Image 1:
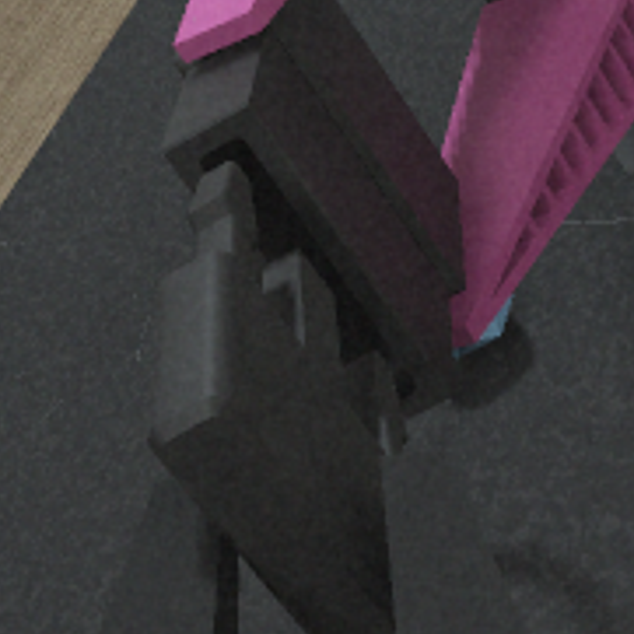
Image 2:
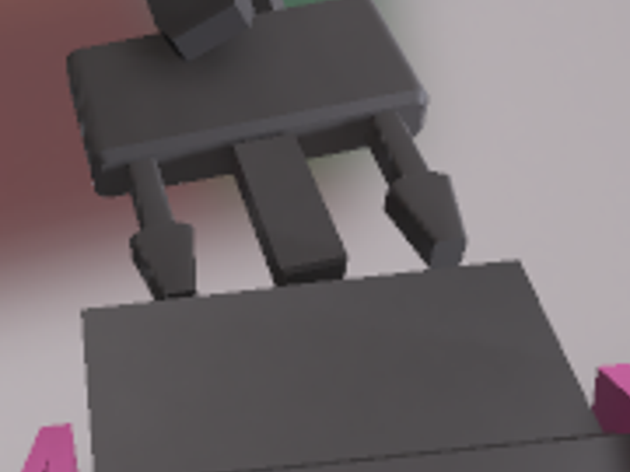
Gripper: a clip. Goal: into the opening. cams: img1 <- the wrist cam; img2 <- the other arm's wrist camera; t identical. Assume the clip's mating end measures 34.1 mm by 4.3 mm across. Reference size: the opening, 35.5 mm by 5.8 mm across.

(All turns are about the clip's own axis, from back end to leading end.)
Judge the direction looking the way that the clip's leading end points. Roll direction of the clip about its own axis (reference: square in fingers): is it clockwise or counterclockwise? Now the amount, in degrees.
counterclockwise, 26°

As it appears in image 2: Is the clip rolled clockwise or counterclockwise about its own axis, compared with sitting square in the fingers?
clockwise

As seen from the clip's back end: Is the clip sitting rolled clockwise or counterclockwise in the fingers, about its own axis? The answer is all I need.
counterclockwise

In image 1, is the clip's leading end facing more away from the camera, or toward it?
away

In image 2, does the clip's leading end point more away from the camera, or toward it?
toward
